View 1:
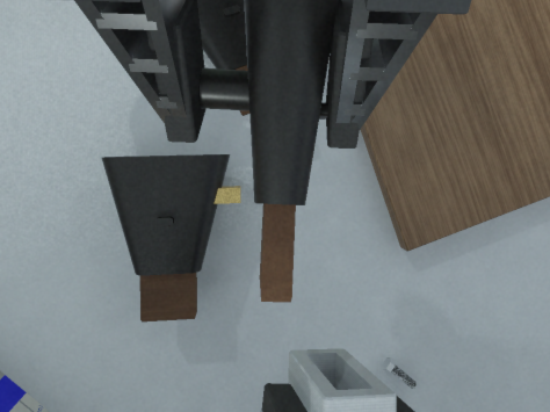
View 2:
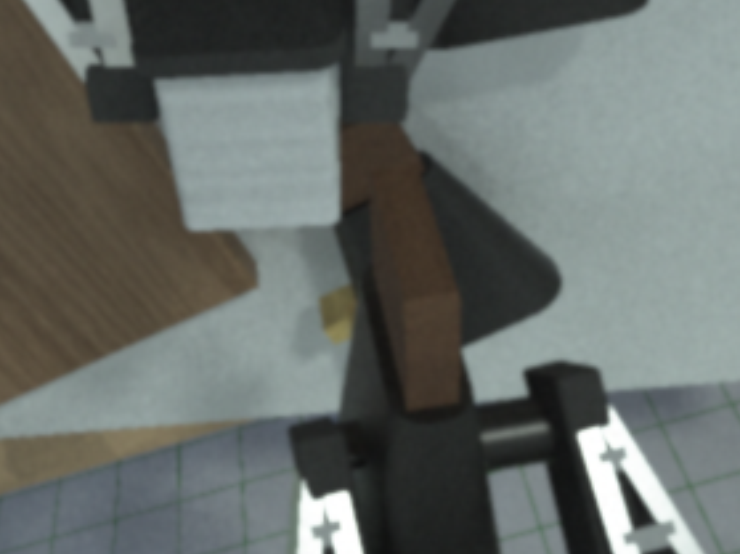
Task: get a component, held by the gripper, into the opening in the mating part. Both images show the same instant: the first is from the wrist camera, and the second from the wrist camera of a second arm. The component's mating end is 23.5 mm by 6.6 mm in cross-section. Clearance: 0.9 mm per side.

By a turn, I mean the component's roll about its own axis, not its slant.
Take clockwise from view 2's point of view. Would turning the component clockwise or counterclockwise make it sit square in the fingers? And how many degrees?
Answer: counterclockwise, 4.7 degrees

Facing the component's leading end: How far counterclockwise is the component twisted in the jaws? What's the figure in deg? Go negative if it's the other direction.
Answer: -4.7
